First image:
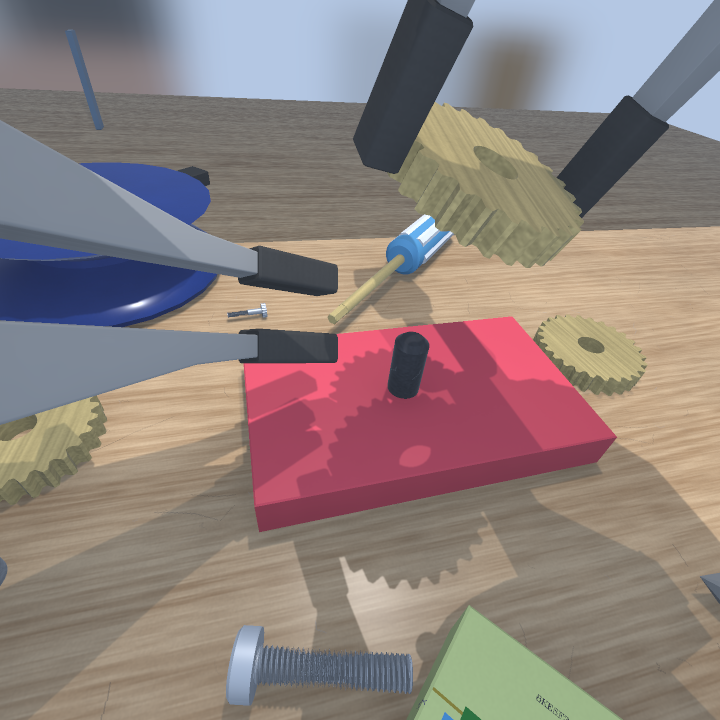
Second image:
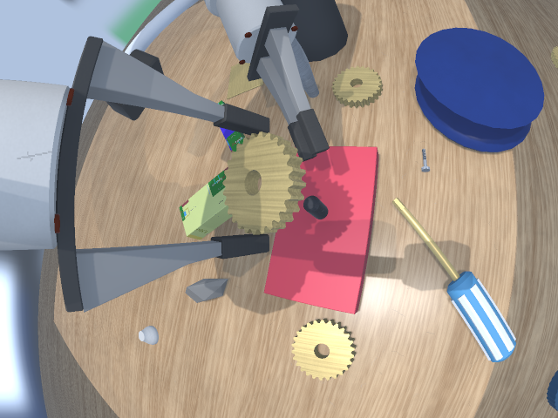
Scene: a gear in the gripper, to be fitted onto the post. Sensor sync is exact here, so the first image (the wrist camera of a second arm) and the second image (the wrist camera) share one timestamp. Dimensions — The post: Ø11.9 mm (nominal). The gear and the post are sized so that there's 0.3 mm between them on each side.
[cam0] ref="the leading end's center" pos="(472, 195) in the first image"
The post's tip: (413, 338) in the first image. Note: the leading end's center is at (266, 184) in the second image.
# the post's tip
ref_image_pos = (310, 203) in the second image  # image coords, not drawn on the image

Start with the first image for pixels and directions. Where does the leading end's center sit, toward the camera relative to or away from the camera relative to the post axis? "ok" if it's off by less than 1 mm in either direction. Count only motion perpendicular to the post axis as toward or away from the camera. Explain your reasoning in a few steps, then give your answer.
The first image: leading end at (472, 195), post at (413, 338)
The second image: leading end at (266, 184), post at (310, 203)
Let g be the gap along the axis, d the offset away from the first image's camera, and s the offset to the right in the first image
s ≈ 7.2 mm
In the first image it looks 38.1 mm out along the axis: 0.79 g + 0.61 d - 0.02 s = 38.1
In the second image it looks 23.2 mm out along the axis: 0.43 g - 0.9 d - 0.07 s = 23.2
Solving: g = 50.2 mm, d = -2.3 mm
=> toward
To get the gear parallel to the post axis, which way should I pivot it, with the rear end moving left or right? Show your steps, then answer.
Leading end at (472, 195)
10 mm back along its center line: (498, 159)
If it were straight, that would be at (483, 152)
The difference has a component of 15.3 px right
At about 4.36 px/mm, that's 15.3 / 4.36 = 3.5 mm
Its rear end leans asin(3.5 / 10) = 20° that way, so its leading end points left
=> left
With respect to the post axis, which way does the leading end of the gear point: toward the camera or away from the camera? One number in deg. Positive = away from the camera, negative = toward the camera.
5
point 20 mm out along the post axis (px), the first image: (423, 288)
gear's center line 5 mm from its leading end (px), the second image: (259, 183)
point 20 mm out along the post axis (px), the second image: (299, 193)
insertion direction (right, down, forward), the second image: [0.42, 0.25, 0.87]
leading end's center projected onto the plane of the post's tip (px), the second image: (301, 209)
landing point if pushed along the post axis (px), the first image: (433, 347)
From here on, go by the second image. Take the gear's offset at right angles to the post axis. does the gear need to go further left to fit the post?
no
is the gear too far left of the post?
yes
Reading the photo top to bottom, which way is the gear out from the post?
Toward the bottom
